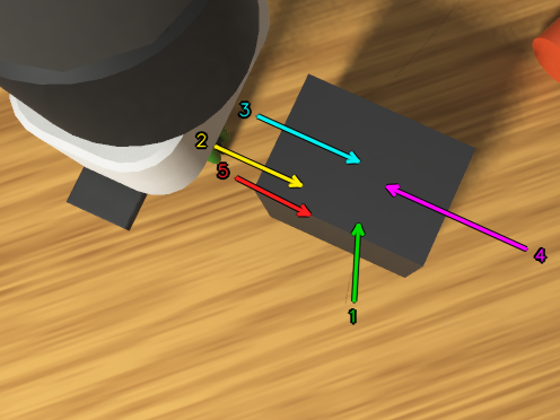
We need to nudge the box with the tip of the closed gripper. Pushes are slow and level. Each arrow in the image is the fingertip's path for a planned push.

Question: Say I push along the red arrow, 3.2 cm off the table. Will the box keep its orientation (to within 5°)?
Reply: No
